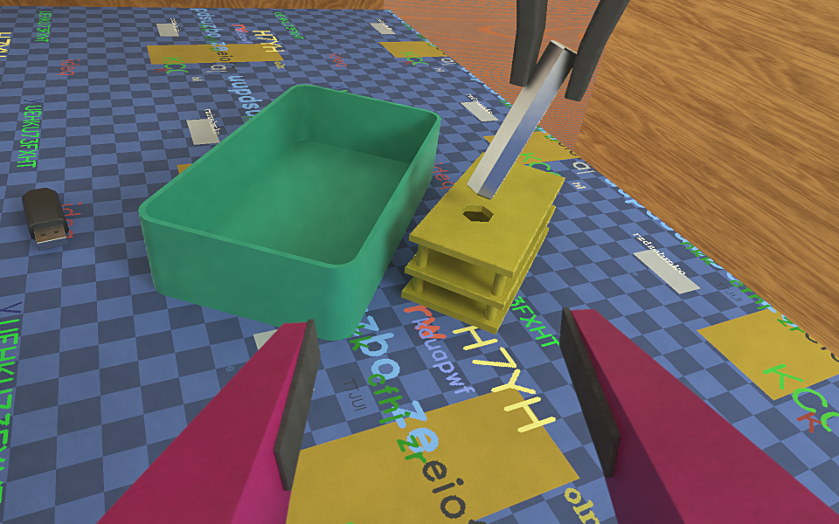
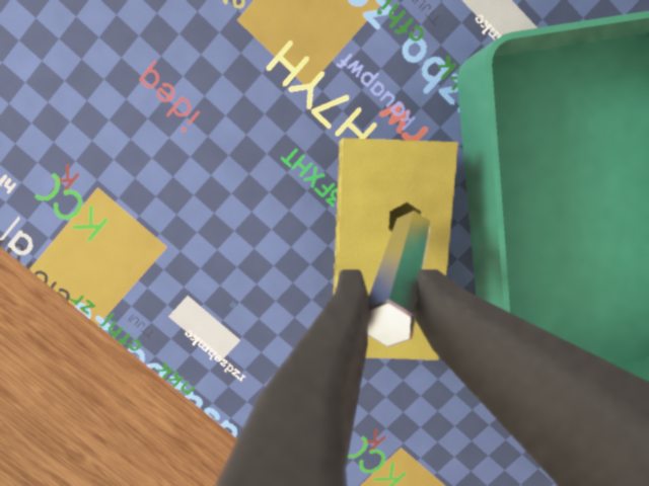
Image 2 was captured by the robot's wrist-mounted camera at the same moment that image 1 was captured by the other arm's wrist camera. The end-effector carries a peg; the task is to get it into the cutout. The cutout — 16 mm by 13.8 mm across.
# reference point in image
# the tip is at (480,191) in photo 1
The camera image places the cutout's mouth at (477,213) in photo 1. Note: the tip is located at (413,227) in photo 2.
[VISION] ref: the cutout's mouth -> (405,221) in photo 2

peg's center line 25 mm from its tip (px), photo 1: (508,144)
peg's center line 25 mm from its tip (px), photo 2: (406,254)
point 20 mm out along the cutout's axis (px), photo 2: (415,228)
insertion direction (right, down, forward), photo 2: [0.00, -0.18, 0.98]
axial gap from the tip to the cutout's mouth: 11.0 mm
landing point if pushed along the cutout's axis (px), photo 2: (408,223)
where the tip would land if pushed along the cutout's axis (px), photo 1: (475,211)
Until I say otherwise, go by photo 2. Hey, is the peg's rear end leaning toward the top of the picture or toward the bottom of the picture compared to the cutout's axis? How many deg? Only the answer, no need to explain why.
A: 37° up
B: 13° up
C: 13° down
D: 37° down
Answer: C
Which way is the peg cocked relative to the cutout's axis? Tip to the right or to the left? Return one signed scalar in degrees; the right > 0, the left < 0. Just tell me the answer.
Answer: 15
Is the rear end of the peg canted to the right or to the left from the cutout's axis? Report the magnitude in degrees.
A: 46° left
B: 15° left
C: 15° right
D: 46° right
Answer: B
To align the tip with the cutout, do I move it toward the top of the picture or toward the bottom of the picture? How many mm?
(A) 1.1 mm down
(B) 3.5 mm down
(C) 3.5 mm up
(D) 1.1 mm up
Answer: D
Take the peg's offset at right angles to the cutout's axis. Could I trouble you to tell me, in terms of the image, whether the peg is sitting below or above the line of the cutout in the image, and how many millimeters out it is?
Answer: Below, 1.1 mm
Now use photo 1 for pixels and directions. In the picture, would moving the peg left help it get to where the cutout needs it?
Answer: No
